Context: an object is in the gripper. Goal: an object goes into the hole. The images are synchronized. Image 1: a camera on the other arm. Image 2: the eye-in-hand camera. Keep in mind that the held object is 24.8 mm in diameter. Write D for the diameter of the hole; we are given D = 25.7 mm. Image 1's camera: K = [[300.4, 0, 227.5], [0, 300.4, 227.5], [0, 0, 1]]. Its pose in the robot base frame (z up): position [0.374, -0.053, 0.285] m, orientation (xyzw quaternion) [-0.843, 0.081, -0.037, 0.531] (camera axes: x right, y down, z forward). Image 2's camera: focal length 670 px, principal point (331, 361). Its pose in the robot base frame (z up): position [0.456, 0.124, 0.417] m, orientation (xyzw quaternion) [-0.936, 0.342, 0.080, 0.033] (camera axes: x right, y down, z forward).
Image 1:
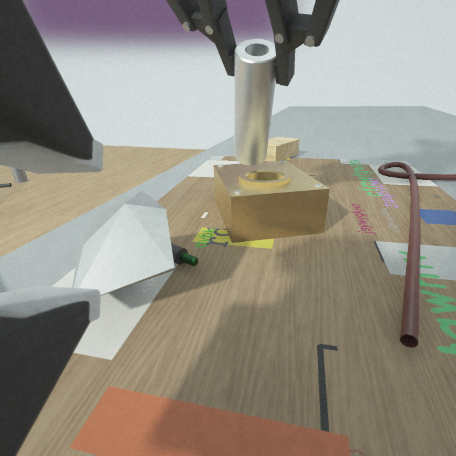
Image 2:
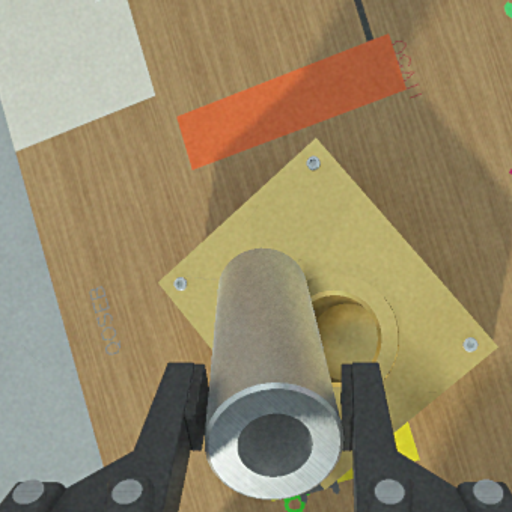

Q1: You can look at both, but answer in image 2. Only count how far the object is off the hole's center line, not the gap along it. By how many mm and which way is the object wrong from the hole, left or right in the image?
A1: 18 mm left
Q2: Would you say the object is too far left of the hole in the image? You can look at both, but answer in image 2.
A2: Yes
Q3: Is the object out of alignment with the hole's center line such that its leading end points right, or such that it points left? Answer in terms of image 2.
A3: left
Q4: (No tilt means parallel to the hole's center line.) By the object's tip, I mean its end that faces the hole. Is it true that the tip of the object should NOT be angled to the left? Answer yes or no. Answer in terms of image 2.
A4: yes
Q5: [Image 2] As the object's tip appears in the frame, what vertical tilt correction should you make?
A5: Tip tilted down
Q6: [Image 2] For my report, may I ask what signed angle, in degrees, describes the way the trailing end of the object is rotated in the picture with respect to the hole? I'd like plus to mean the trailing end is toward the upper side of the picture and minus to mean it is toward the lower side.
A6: -27°
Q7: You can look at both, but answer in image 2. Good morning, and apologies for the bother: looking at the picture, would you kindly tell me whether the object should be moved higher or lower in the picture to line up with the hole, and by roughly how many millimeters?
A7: Lower, by 13 mm
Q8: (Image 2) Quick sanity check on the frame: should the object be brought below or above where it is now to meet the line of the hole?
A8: Below
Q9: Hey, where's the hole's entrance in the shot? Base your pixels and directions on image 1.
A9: (264, 174)
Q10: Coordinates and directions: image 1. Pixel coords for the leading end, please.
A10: (250, 153)
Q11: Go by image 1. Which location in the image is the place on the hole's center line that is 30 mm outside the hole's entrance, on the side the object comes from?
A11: (266, 131)
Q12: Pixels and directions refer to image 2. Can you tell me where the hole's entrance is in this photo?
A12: (333, 338)
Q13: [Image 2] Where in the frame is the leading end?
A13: (263, 291)
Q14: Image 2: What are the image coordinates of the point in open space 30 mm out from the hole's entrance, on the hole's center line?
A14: (312, 333)
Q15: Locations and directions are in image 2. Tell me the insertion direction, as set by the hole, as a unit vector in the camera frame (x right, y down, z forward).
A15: [0.17, 0.01, 0.98]
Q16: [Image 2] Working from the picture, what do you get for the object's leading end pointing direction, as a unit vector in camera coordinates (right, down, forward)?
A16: [-0.12, -0.45, 0.89]
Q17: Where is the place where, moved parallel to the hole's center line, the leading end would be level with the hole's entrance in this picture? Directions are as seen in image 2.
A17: (273, 295)
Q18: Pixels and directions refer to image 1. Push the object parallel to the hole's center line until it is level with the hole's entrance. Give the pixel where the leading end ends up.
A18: (250, 168)
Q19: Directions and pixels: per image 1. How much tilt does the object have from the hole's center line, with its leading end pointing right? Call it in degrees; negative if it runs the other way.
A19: -3
